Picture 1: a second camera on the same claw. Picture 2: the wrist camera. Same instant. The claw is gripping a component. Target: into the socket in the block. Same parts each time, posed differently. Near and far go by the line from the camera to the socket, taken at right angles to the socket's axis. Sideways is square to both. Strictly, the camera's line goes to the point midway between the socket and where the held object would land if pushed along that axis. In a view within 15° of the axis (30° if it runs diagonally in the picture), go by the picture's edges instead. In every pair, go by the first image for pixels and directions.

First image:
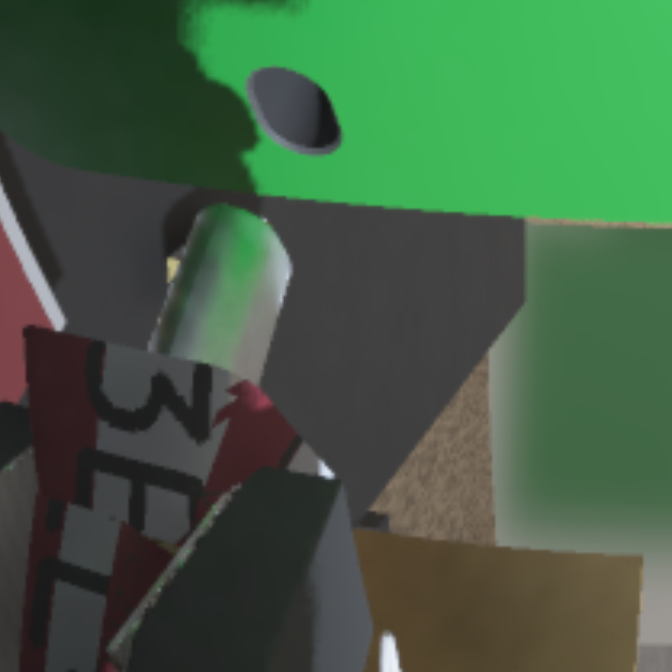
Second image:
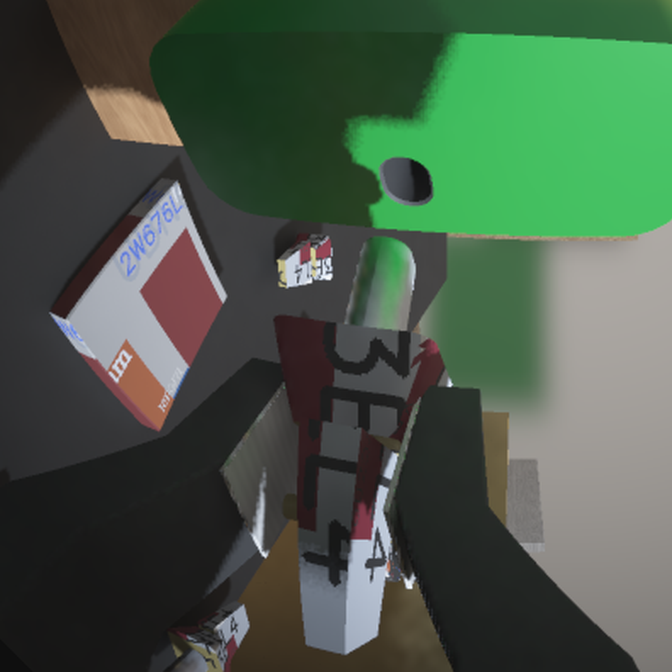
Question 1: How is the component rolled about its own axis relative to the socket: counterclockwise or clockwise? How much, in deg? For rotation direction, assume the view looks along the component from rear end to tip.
0.0°
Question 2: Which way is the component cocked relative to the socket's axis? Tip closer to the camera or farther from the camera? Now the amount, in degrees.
0.0°
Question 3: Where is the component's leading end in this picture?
(246, 241)
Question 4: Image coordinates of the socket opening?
(294, 113)
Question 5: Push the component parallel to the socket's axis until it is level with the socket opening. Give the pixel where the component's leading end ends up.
(294, 113)

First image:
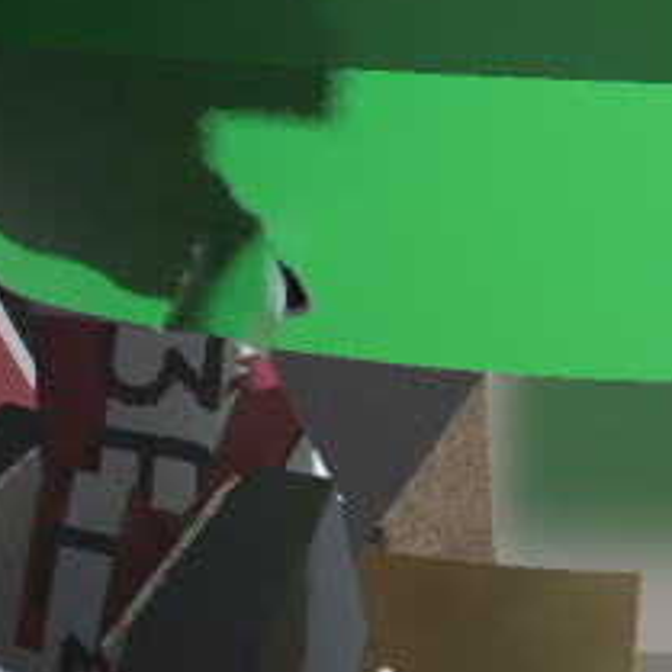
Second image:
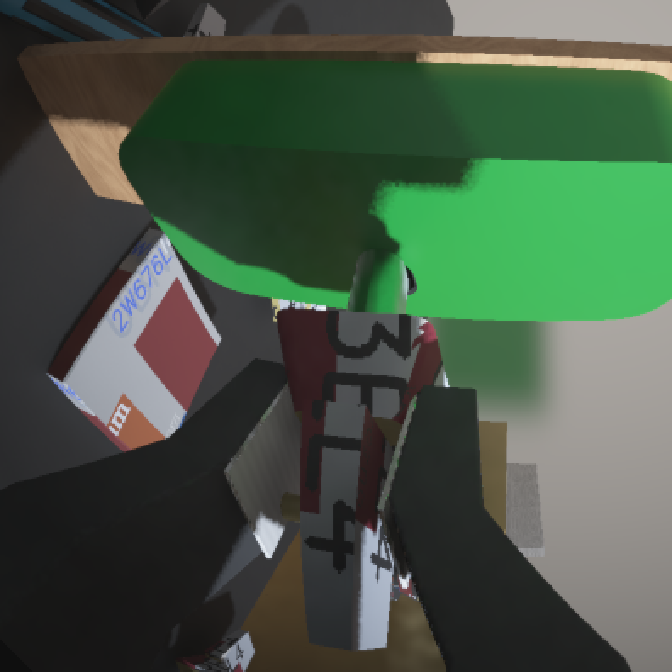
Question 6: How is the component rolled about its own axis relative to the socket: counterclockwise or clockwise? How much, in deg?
0.0°
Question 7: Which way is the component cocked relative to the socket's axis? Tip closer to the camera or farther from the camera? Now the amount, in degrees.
10.6° farther
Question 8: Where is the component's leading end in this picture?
(243, 268)
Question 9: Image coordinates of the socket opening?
(259, 282)
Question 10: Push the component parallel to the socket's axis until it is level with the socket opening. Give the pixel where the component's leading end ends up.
(246, 258)

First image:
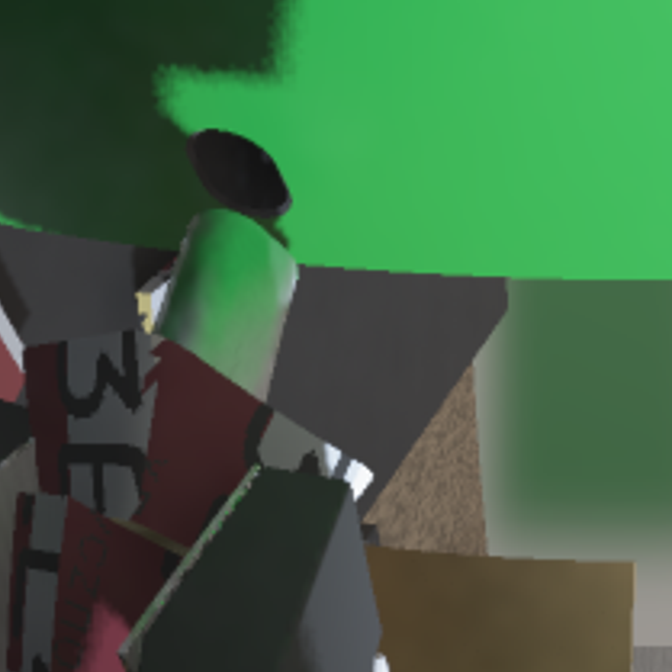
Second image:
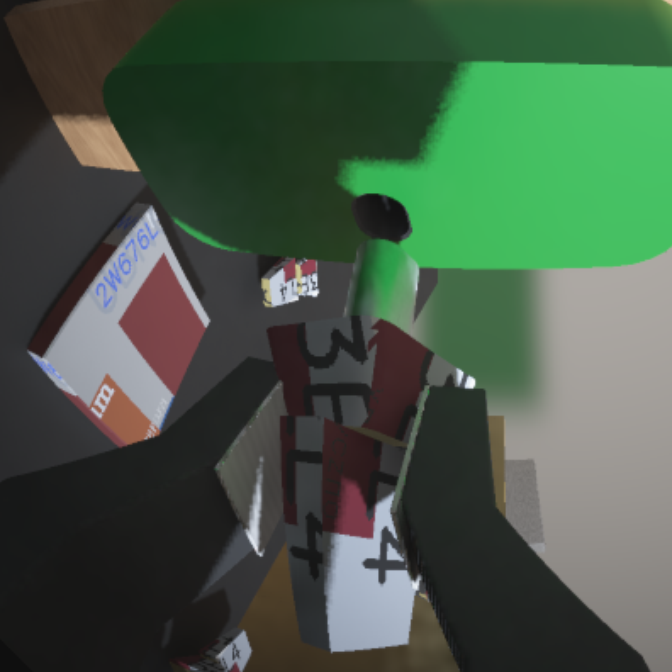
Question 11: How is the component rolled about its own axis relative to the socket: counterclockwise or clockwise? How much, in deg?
24.2° counterclockwise
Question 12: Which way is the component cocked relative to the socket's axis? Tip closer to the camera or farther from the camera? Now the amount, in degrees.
1.7° farther
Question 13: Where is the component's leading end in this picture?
(245, 245)
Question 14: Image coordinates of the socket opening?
(238, 175)
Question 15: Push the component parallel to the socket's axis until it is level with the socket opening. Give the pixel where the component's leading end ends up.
(262, 193)
